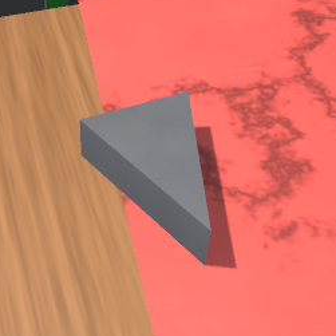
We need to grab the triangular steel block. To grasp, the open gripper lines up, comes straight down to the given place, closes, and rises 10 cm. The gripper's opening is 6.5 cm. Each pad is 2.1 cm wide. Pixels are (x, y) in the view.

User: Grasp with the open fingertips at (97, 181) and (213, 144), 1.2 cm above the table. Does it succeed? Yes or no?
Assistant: Yes
